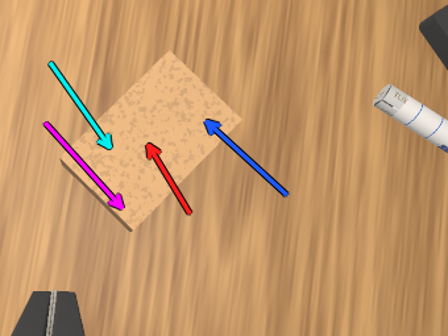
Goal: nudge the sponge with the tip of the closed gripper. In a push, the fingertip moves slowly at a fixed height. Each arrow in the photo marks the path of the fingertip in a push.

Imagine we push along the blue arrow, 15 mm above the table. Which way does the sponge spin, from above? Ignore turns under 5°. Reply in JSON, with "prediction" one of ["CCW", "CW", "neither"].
{"prediction": "CCW"}
